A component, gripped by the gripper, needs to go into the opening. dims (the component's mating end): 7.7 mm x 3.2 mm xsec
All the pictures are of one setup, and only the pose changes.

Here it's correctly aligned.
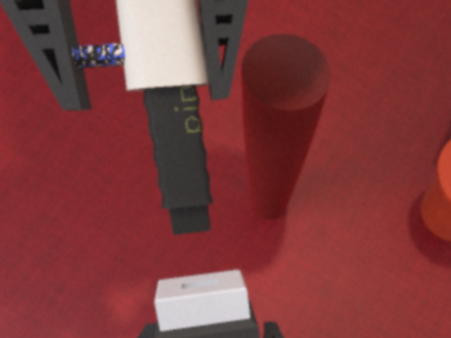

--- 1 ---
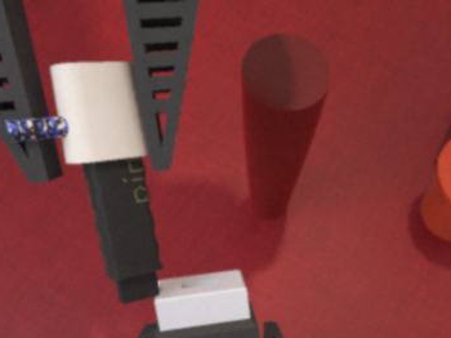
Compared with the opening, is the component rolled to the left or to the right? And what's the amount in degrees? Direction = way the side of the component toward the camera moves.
Right, 22 deg

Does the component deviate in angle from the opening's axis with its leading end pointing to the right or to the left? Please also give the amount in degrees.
0 deg

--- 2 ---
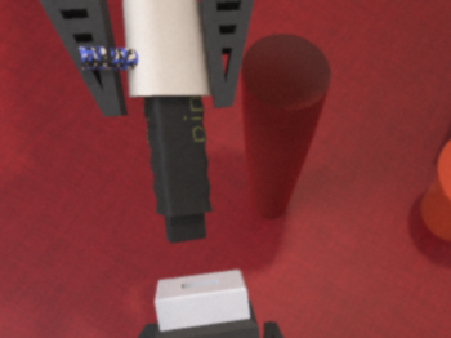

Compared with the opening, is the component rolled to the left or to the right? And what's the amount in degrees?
Right, 23 deg

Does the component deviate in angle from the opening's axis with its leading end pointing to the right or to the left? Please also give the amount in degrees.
Left, 3 deg

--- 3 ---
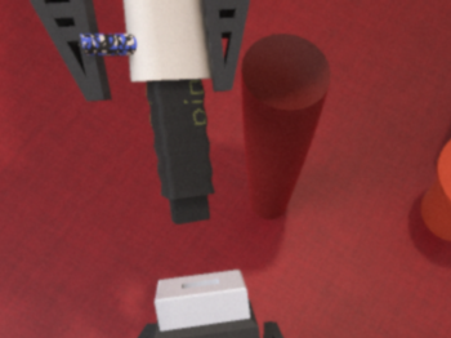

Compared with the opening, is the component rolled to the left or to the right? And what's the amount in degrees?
Right, 18 deg

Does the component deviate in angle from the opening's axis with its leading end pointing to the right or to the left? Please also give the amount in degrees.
Left, 2 deg
